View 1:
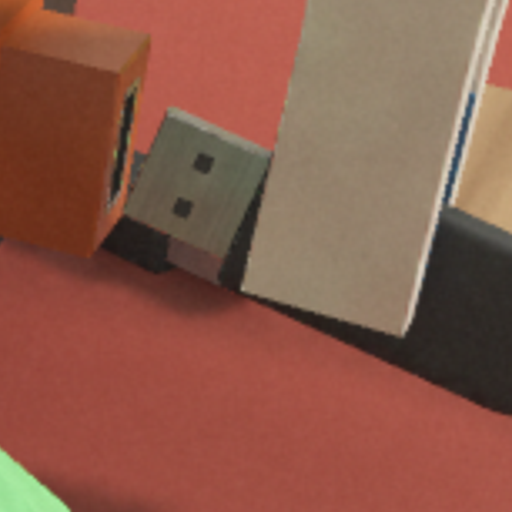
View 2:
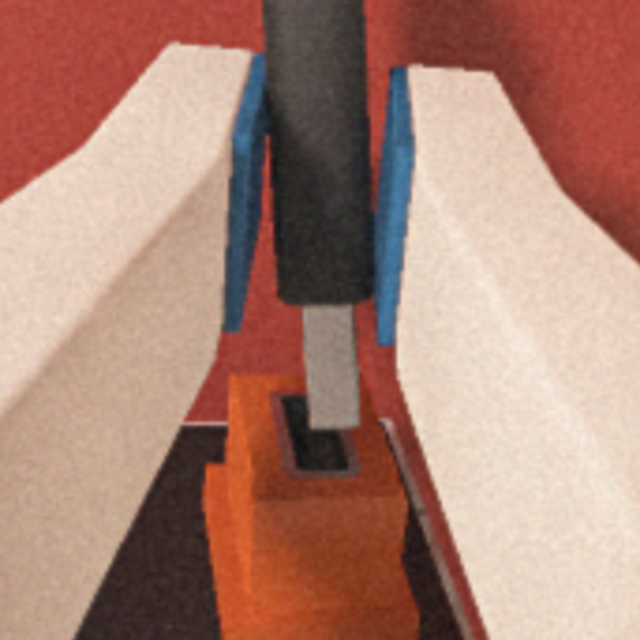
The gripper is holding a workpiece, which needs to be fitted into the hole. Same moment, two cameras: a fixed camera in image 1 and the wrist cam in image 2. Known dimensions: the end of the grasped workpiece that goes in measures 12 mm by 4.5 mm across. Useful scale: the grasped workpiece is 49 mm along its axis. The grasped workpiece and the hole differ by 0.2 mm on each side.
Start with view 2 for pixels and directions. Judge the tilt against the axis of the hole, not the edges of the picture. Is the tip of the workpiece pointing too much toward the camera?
Yes

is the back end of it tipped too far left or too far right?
left

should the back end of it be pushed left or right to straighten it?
right

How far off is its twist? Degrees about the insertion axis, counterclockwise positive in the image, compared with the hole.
-11

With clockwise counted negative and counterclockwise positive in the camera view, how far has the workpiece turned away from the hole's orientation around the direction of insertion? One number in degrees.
-11°

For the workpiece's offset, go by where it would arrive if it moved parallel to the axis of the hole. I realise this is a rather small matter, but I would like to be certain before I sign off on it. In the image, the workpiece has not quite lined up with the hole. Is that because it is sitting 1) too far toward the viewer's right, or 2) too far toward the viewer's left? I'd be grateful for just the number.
1

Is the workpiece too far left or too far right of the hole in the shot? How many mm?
Right, 1.8 mm
